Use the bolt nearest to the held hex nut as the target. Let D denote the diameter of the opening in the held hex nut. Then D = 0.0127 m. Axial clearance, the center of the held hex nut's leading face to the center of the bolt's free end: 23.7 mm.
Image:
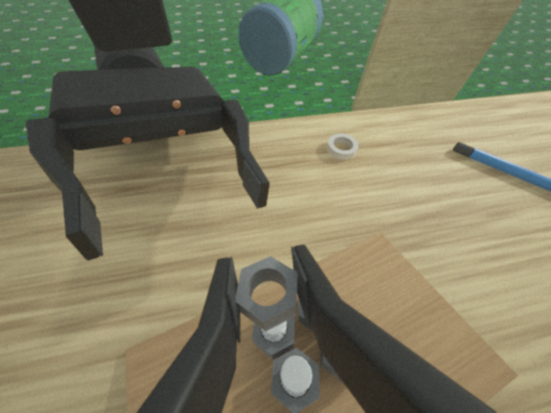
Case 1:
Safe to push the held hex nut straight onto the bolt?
Yes. It's lined up and straight, so push it straight on.
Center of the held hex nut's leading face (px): x=269, y=298
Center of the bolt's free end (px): x=272, y=319
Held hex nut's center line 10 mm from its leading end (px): x=267, y=286
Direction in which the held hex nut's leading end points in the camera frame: [0.04, 0.67, 0.74]
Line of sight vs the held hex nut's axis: 22°
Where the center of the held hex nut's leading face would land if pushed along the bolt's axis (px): x=272, y=319
